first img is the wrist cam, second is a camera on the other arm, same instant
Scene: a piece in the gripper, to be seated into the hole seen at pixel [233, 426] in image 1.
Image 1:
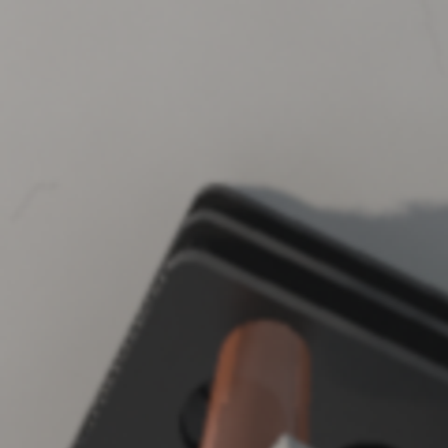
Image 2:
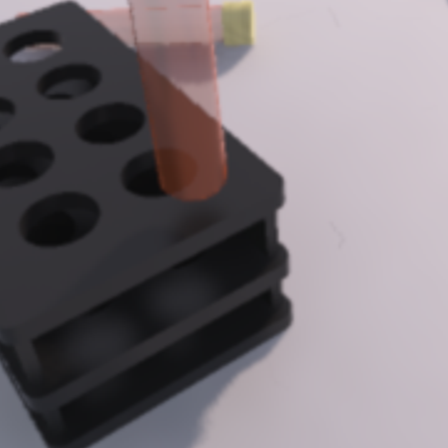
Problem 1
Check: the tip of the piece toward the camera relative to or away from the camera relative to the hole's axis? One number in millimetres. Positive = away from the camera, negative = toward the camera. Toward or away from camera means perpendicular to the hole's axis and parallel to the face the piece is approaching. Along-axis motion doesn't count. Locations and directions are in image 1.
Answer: -14
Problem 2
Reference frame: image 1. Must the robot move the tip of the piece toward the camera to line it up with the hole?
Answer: No
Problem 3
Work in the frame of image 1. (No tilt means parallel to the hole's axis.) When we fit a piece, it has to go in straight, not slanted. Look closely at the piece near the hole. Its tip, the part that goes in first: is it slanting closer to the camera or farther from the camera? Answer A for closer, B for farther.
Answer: B
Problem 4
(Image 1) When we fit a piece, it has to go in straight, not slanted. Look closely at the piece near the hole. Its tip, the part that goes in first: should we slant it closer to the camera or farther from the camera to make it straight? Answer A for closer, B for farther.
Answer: A
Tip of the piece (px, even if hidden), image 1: [265, 361]
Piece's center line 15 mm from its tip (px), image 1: [260, 401]
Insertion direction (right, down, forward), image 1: [0.08, -0.24, 0.97]
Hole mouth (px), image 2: [158, 172]
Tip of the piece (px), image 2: [194, 180]
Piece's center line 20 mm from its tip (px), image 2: [182, 96]
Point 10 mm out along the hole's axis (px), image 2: [151, 134]
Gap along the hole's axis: 6 mm
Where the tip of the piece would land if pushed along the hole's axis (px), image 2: [197, 204]
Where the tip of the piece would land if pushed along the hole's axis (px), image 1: [267, 345]
